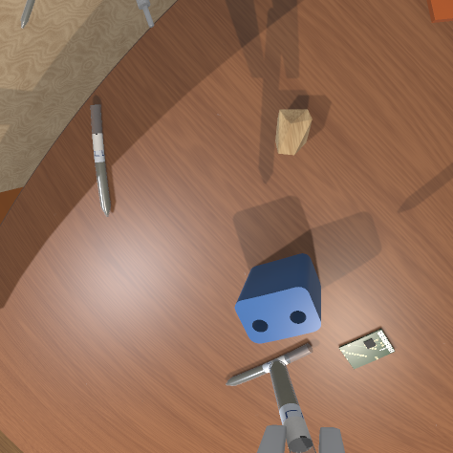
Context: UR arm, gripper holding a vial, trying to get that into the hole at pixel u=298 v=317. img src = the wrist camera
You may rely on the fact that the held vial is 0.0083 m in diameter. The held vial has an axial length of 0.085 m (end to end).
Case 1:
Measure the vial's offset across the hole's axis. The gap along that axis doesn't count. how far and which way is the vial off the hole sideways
8.4 mm left
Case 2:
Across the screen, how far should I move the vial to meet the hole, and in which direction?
8.4 mm to the right
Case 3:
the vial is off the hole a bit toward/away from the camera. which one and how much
away, 4.0 mm
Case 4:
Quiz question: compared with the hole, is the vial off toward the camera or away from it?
Away from it
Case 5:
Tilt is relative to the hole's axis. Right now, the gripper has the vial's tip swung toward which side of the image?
Left
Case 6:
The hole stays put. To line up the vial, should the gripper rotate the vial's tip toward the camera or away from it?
Rotate the tip 11° toward the camera.
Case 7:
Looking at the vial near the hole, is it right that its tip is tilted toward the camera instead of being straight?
No
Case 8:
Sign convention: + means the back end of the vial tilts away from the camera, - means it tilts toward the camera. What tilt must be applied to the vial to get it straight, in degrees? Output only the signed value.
+11
